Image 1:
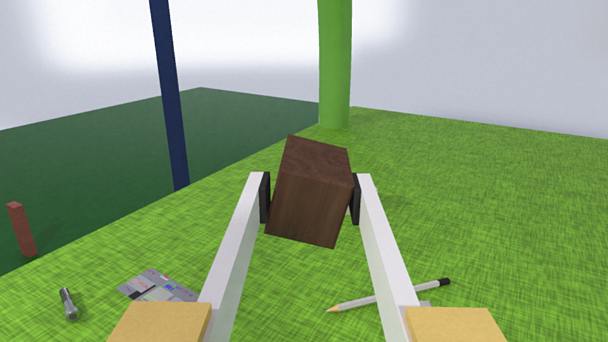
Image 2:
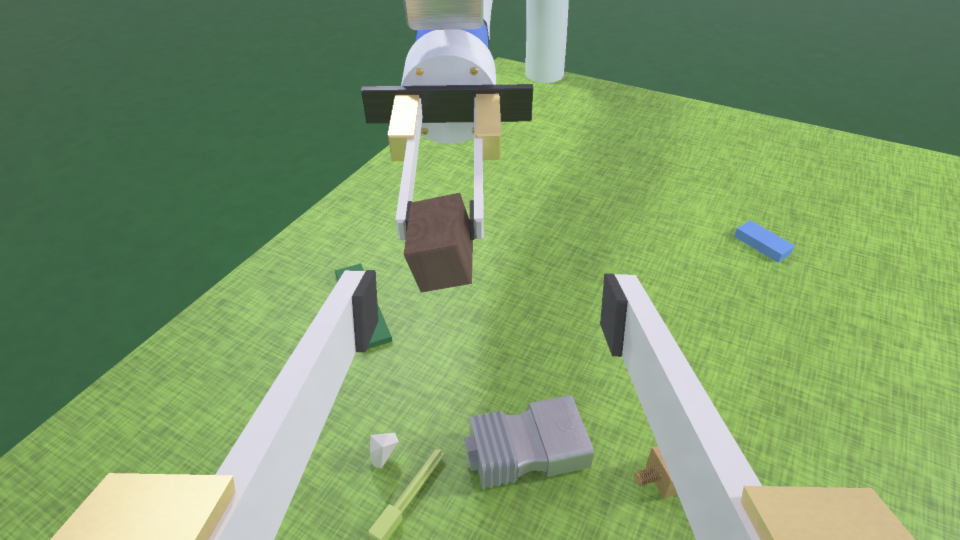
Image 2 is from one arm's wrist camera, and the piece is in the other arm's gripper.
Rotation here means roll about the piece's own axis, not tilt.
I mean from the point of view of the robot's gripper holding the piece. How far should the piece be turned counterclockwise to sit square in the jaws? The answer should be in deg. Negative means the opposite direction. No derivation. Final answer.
14

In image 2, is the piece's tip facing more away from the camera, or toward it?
Toward

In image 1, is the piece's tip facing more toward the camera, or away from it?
Away

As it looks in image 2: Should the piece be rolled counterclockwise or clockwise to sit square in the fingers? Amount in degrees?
Clockwise, 14 deg
